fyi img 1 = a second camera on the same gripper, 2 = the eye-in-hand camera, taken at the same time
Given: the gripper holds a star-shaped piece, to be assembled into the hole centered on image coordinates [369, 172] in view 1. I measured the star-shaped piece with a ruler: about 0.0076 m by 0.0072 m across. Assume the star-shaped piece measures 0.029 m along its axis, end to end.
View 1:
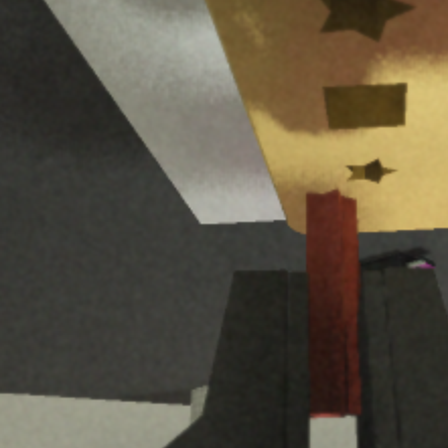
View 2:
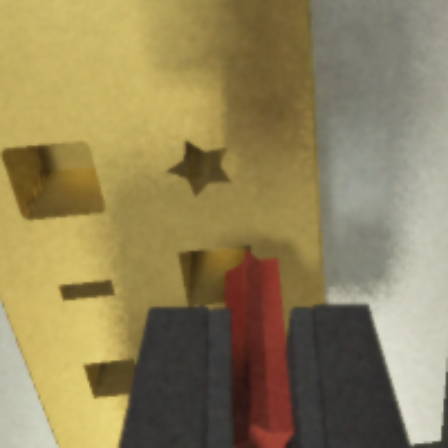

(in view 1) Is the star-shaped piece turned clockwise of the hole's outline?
Yes.
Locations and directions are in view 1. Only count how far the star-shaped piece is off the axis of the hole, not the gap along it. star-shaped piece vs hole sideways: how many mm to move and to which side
6.5 mm, right
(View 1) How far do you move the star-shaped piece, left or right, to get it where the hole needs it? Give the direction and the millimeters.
6.5 mm right
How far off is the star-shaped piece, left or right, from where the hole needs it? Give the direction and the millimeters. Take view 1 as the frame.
6.5 mm left
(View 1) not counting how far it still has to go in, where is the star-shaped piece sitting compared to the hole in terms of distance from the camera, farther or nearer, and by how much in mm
nearer, 11.5 mm
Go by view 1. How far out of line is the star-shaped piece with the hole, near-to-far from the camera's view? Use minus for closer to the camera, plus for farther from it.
-11.5 mm
